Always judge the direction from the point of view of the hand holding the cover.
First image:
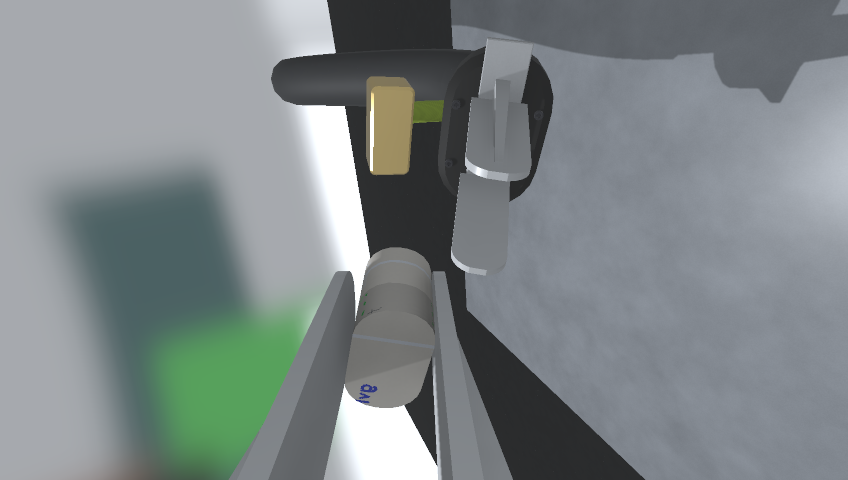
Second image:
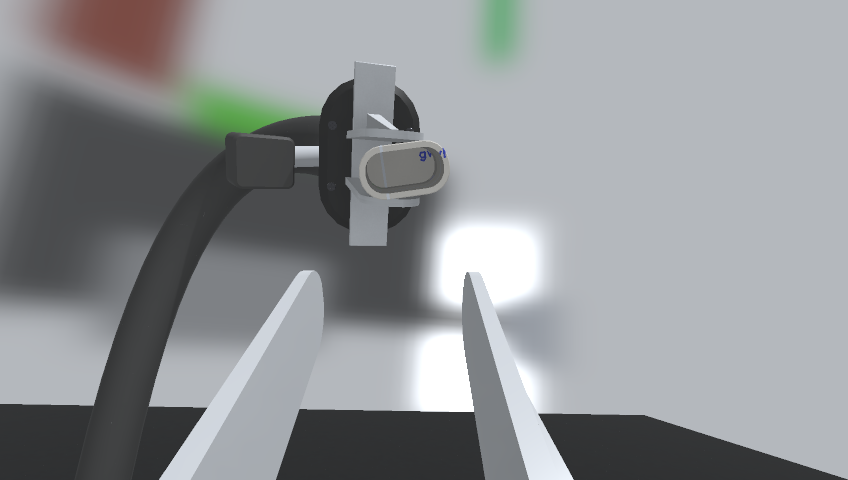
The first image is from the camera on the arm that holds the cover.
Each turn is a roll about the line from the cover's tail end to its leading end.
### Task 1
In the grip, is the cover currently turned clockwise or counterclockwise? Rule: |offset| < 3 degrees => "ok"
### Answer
clockwise
